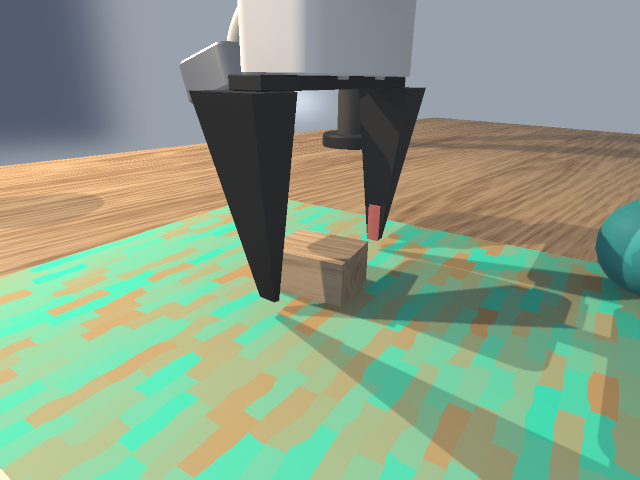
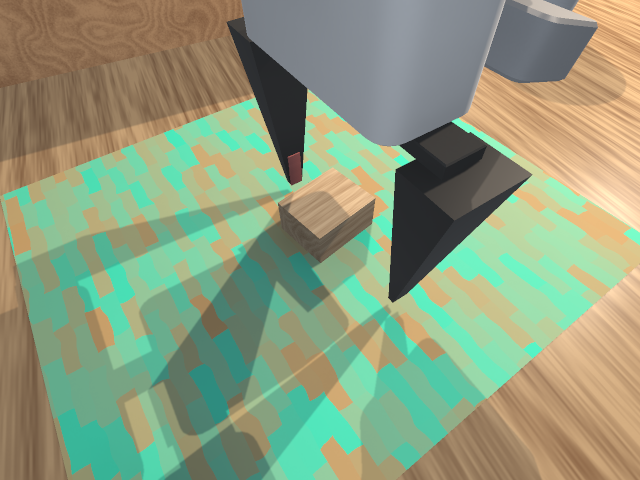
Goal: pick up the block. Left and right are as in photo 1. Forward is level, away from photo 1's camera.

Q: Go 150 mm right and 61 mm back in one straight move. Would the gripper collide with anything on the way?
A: Yes.
